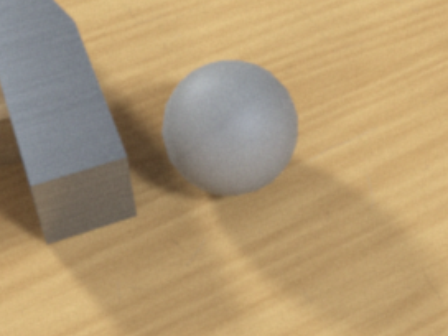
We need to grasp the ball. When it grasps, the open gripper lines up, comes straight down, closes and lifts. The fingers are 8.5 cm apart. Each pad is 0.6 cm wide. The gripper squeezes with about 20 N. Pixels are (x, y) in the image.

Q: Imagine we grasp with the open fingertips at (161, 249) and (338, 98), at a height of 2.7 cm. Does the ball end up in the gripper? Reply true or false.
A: false
